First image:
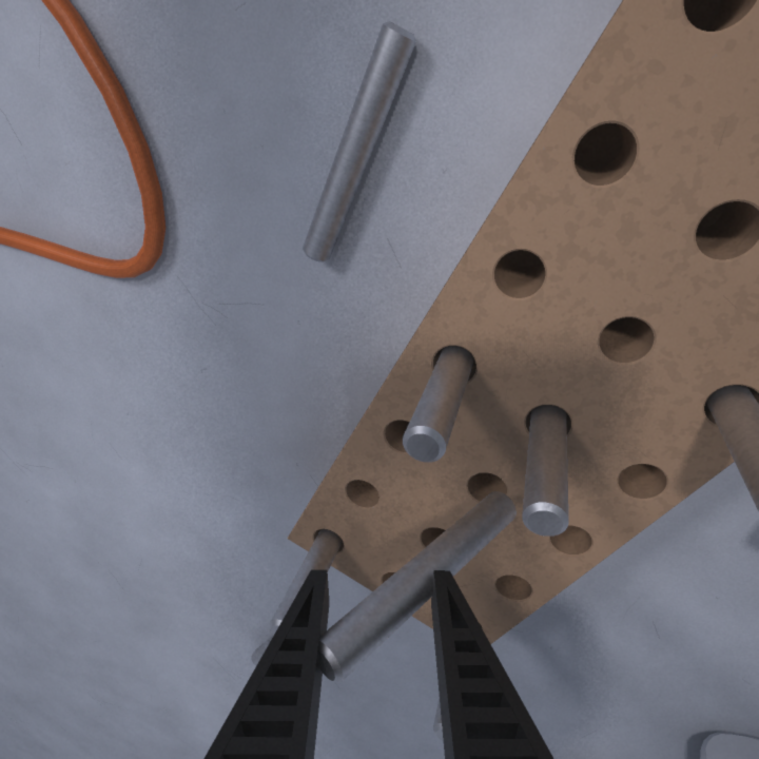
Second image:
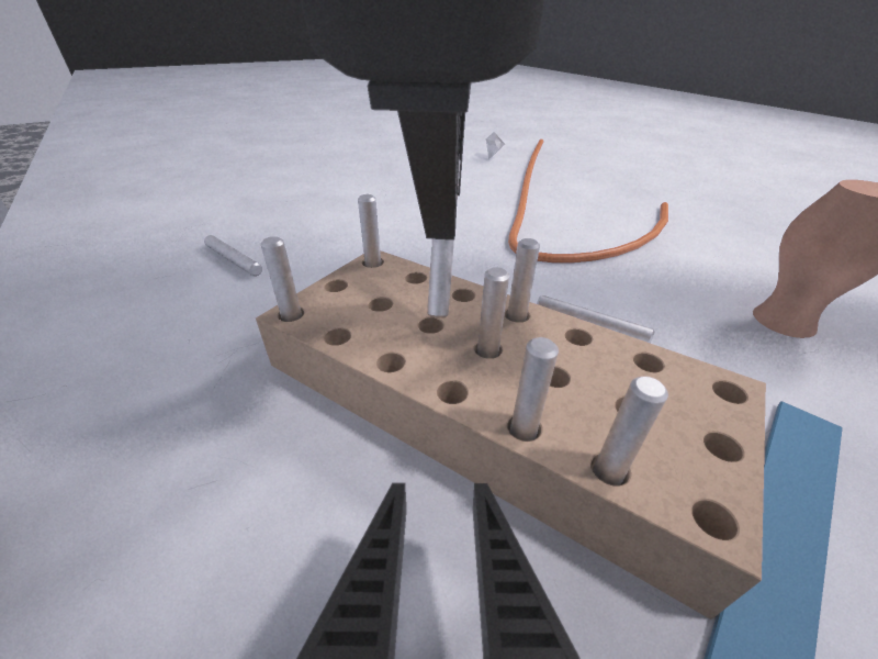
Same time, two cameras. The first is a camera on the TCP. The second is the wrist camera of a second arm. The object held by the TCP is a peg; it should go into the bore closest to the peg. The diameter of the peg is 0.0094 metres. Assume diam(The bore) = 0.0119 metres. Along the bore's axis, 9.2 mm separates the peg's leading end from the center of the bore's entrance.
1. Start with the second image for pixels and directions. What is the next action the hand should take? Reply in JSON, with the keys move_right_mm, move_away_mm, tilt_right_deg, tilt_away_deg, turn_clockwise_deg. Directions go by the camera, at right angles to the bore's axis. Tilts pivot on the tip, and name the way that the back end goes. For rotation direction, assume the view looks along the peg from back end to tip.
{"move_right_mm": -3.1, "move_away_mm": 5.9, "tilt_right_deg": -4, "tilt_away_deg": -27, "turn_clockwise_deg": 0}
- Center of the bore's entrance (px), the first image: (487, 489)
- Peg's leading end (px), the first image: (504, 504)
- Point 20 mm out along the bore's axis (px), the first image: (478, 536)
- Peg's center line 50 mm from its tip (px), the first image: (380, 614)
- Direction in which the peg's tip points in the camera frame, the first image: [0.70, -0.34, 0.62]
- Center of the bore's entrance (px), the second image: (430, 324)
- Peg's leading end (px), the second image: (437, 316)
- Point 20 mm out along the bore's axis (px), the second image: (430, 288)
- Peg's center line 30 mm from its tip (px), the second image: (442, 247)
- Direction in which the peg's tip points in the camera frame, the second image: [-0.07, 0.98, 0.19]
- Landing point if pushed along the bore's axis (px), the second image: (437, 332)
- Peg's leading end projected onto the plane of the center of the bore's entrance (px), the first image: (506, 483)
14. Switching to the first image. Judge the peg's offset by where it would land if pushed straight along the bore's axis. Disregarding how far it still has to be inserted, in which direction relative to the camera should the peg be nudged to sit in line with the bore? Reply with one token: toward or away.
away
